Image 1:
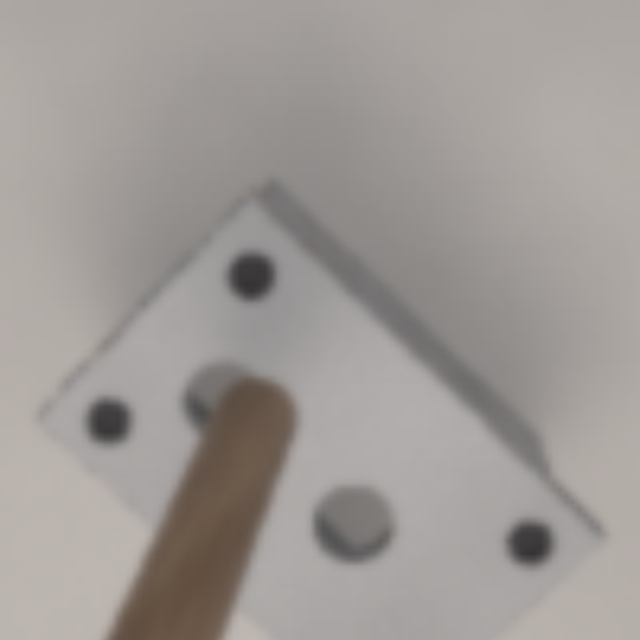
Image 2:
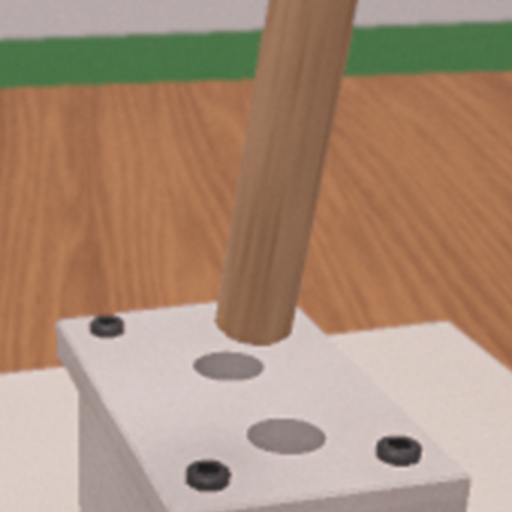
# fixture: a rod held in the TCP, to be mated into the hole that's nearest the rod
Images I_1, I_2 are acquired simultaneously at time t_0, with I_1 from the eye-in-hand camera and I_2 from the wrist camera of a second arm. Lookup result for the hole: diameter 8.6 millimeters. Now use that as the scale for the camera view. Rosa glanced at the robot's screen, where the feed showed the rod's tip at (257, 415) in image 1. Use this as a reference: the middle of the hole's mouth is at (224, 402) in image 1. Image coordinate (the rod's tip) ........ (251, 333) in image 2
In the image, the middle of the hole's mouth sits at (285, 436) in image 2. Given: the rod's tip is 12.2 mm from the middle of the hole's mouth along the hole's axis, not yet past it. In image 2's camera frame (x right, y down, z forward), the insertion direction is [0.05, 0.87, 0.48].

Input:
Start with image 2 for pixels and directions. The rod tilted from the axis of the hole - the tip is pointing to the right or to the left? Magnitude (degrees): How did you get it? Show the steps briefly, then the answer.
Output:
Tip at (251, 333)
30 mm back along its center line: (305, 43)
If it were straight, that would be at (268, 42)
The difference has a component of 36.2 px to the right
At about 10.84 px/mm, that's 36.2 / 10.84 = 3.3 mm
Its rear end leans asin(3.3 / 30) = 6° that way, so its tip points to the left
Answer: left, 6°
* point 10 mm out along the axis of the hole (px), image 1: (219, 429)
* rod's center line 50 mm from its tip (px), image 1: (169, 630)
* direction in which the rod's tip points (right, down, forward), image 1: [0.19, -0.42, 0.89]
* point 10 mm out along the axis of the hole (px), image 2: (292, 352)
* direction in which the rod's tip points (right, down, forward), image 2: [-0.07, 0.87, 0.49]
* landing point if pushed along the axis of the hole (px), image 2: (245, 435)
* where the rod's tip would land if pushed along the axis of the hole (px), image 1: (261, 382)
